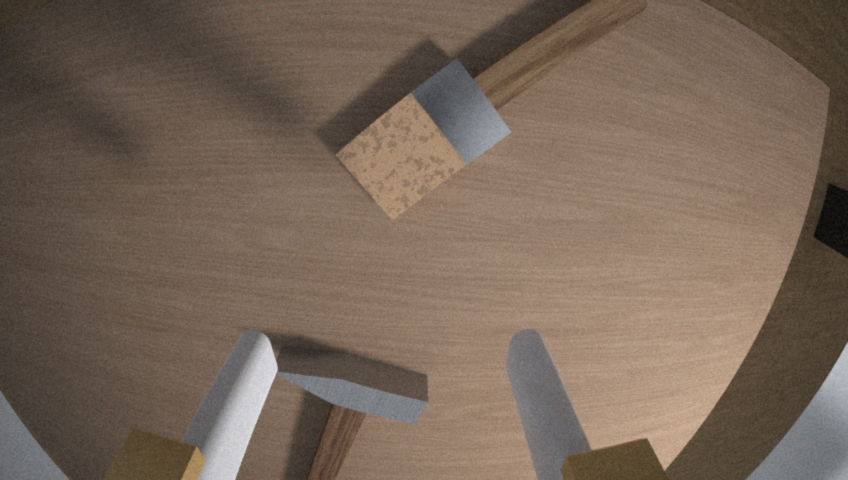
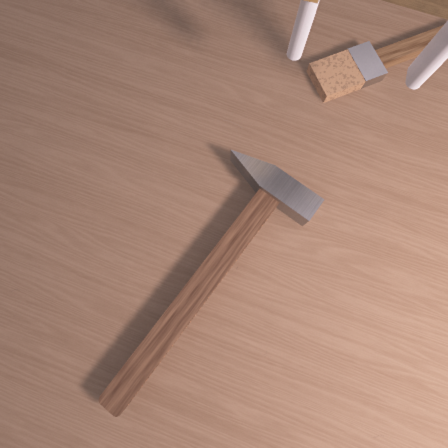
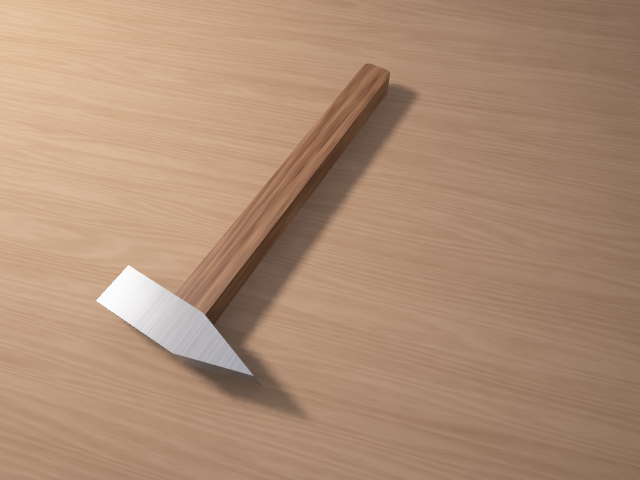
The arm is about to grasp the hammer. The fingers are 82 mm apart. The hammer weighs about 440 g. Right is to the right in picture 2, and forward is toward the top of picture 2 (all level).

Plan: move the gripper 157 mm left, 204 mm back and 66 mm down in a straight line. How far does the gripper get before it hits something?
All the way
